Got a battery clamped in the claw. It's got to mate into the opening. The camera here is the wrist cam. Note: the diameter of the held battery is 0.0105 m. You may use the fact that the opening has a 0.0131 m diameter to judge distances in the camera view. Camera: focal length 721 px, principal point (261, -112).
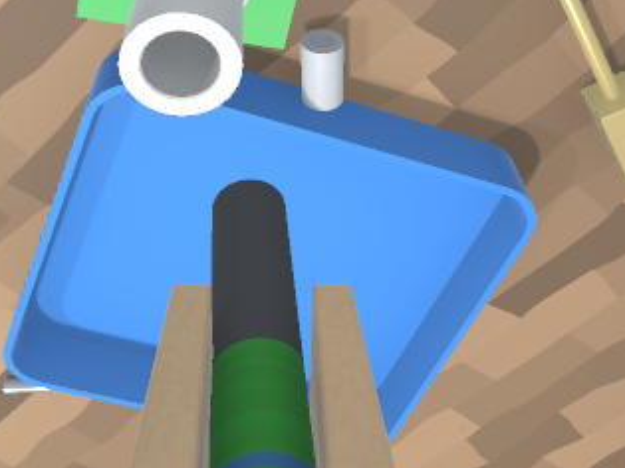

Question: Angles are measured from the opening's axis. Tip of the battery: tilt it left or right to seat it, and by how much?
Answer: Right by 2.0°
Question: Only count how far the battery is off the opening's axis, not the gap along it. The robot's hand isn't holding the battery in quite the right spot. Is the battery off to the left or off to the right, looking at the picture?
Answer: It's off to the right.
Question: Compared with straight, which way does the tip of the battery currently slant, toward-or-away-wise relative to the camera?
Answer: Away from the camera
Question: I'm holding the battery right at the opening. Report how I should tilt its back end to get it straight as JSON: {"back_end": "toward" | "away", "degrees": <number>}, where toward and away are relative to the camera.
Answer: {"back_end": "away", "degrees": 3.3}
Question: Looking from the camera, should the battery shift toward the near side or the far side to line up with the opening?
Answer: Near side
